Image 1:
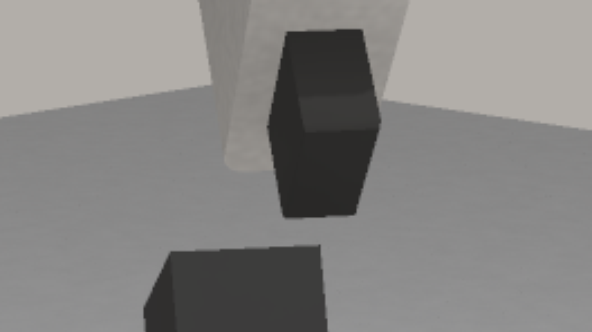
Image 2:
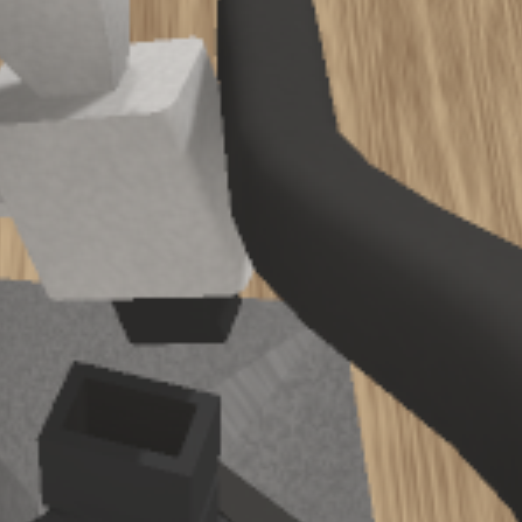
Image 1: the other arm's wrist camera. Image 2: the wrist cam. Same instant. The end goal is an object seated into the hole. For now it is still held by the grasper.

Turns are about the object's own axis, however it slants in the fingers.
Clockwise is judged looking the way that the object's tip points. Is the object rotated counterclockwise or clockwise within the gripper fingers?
Clockwise
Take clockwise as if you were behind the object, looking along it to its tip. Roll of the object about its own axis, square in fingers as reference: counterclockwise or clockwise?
Clockwise
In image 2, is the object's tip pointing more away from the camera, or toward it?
Away
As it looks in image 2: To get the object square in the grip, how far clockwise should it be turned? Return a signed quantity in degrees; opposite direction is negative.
-21
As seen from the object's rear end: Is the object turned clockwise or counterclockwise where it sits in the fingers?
Clockwise
